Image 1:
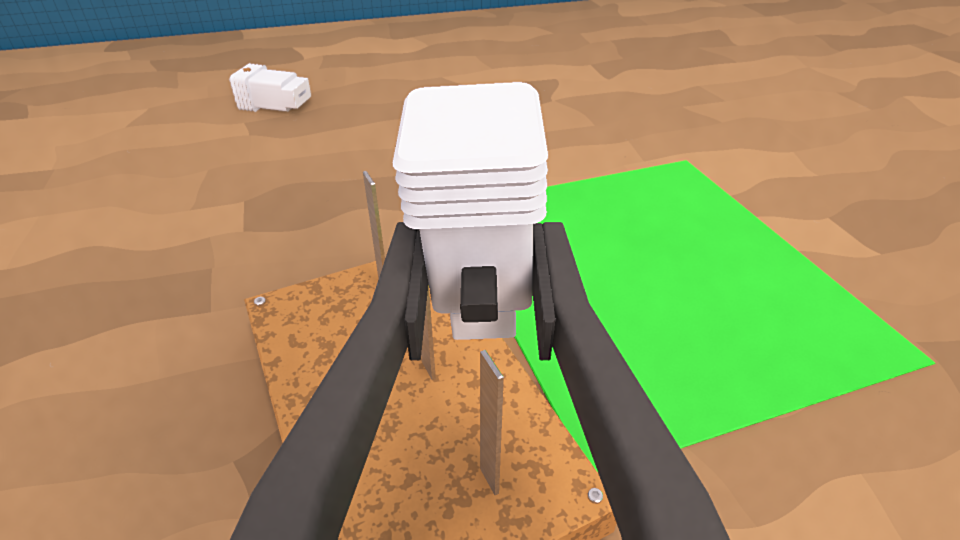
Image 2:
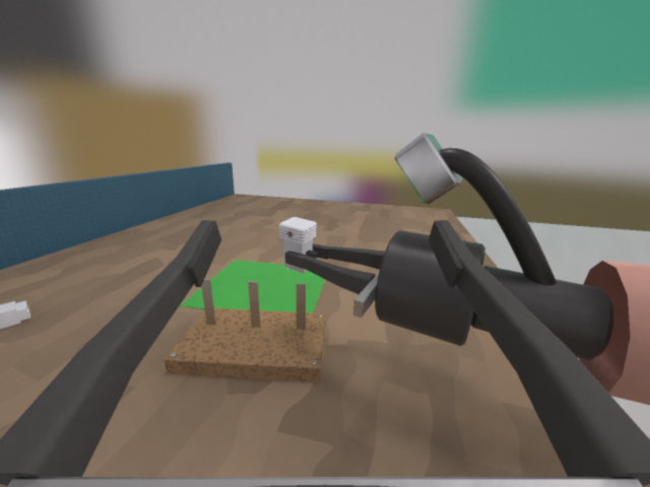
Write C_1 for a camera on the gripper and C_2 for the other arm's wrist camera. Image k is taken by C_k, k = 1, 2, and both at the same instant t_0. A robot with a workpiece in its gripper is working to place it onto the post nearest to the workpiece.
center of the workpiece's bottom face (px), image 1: (484, 302)
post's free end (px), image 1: (491, 363)
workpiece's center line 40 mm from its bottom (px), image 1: (471, 143)
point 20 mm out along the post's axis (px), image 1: (492, 301)
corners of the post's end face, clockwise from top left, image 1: (480, 350), (485, 348), (503, 376), (498, 378)
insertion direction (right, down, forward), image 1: [0.00, 0.77, 0.64]
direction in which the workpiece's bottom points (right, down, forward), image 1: [0.06, 0.72, 0.69]
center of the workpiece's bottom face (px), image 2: (297, 267)
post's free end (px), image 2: (300, 283)
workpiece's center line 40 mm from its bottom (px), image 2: (298, 228)
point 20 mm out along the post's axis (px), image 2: (300, 264)
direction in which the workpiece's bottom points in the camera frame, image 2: [-0.05, 0.91, 0.41]
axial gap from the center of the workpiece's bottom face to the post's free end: 17.5 mm
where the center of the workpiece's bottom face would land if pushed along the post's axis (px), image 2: (297, 283)
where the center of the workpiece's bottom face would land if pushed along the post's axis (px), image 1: (483, 355)

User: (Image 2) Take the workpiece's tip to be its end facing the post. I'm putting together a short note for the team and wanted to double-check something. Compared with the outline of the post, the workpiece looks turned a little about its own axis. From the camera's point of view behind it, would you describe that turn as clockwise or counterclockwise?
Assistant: Clockwise

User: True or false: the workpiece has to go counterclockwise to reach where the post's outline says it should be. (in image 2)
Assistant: True.

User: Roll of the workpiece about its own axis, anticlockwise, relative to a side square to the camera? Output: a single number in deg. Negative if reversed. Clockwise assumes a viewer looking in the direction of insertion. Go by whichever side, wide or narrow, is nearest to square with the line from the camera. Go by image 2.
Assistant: -34

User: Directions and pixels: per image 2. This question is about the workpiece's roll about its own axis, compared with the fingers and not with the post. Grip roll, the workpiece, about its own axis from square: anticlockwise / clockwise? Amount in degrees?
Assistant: 0°

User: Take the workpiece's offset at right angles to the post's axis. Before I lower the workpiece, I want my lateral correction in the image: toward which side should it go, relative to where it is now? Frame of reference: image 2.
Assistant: The right.

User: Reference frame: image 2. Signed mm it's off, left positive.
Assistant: 3.0 mm

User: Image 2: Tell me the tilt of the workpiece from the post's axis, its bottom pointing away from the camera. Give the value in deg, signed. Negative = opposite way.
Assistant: 5

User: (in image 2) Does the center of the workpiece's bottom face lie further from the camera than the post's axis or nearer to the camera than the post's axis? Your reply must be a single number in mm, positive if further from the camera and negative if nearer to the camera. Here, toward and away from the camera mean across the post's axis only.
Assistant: -0.2

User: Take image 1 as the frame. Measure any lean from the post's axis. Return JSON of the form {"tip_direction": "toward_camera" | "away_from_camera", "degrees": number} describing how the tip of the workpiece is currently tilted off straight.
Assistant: {"tip_direction": "away_from_camera", "degrees": 3}
